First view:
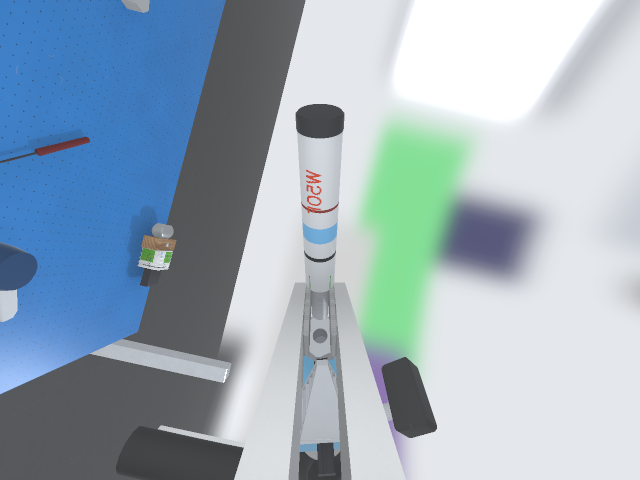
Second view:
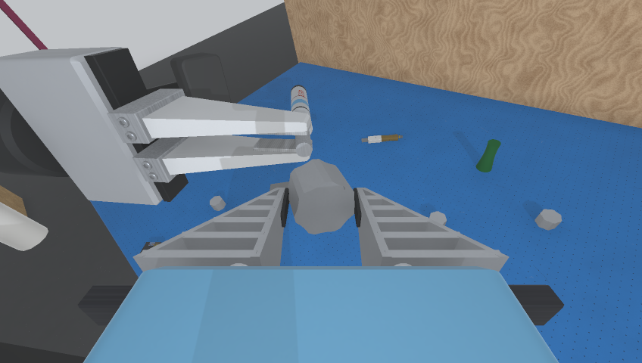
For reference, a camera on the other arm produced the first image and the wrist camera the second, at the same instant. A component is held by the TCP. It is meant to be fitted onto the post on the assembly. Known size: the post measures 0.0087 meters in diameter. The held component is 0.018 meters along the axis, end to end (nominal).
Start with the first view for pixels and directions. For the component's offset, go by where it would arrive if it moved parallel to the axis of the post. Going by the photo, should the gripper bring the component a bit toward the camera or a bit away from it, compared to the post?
A bit toward the camera, 3 mm.

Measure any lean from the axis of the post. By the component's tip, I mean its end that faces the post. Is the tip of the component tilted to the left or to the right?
The tip is tilted to the left.

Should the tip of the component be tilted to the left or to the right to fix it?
The tip should be tilted to the right.

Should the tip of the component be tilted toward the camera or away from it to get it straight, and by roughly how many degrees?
Away from the camera, 10.2°
